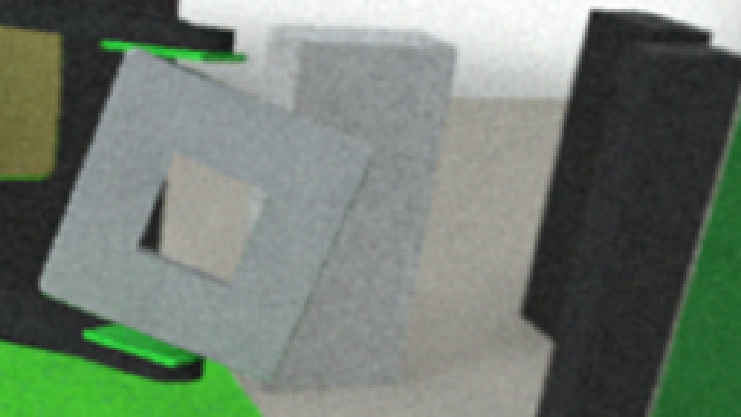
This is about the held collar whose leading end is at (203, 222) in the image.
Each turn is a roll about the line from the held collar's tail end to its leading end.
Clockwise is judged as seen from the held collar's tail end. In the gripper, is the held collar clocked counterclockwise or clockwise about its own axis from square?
counterclockwise
